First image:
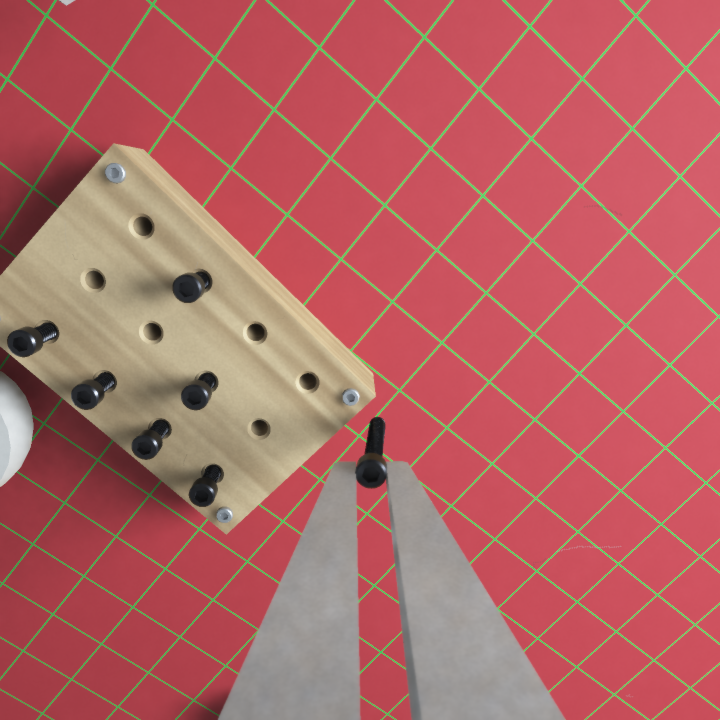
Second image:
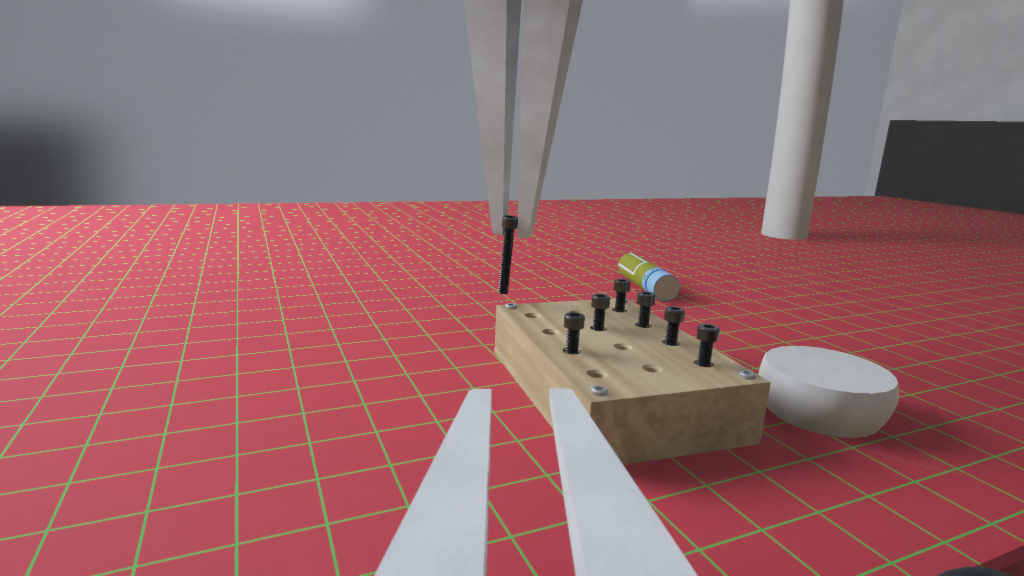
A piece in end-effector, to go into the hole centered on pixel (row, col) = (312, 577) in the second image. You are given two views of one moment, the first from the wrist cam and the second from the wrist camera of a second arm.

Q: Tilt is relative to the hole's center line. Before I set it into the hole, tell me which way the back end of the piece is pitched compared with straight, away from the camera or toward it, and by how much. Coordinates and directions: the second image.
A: Toward the camera by 5°
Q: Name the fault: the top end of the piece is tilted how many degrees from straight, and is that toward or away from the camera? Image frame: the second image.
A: 5 degrees toward the camera
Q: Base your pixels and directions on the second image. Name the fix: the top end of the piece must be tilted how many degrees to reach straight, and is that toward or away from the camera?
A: 5 degrees away from the camera
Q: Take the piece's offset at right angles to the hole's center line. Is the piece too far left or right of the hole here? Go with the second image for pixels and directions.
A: left
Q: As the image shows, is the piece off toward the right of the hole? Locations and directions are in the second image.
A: No
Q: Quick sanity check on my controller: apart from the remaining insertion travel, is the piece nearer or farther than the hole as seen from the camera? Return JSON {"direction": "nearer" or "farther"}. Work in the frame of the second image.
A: {"direction": "farther"}
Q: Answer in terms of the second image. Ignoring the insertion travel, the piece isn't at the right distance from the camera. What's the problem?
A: It's too far from the camera.
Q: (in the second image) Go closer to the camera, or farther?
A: Closer.
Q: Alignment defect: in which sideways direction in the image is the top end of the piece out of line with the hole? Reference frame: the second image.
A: Right
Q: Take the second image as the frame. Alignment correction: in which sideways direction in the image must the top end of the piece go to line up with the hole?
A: Left
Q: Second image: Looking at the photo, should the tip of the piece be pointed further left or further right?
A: It should be pointed further right.
